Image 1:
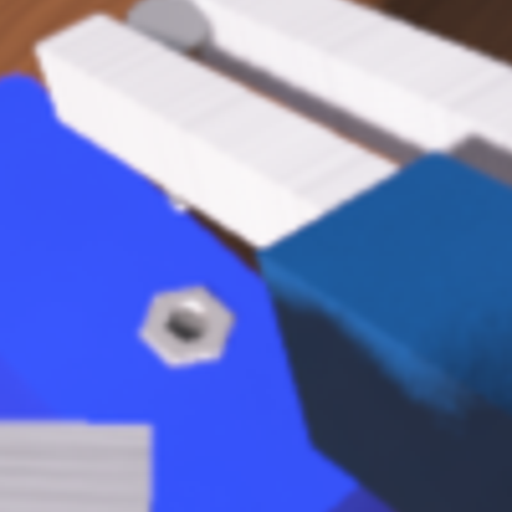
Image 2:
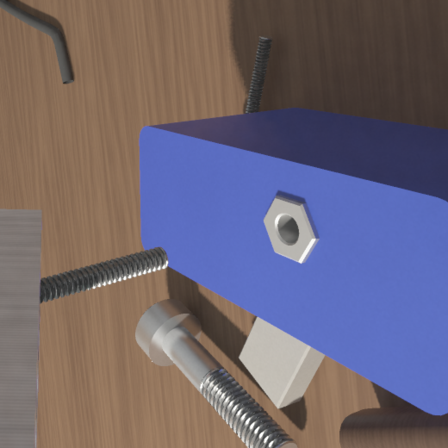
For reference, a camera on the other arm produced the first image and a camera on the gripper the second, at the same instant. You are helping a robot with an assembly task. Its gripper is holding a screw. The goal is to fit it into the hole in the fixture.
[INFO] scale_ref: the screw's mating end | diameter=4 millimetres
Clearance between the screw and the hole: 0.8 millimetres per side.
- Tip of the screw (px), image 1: (183, 196)
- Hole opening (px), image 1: (187, 322)
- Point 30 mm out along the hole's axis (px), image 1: (185, 188)
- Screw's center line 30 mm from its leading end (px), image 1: (168, 39)
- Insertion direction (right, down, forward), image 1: [0.02, 0.65, 0.76]
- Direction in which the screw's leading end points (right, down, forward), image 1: [0.07, 0.63, 0.77]
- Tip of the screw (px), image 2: (162, 257)
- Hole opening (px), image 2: (286, 229)
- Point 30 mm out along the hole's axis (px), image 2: (155, 258)
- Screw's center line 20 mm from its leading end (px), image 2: (59, 285)
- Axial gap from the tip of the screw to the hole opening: 28.3 mm
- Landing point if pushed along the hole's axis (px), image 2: (286, 229)
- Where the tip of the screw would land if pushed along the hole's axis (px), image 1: (185, 322)
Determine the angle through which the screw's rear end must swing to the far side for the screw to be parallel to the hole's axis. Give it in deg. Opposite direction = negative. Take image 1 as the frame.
1
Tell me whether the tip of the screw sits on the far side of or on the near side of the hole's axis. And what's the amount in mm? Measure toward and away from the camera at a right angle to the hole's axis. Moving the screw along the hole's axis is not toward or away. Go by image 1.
0.0 mm
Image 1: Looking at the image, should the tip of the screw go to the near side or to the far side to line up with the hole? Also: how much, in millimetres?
0.0 mm
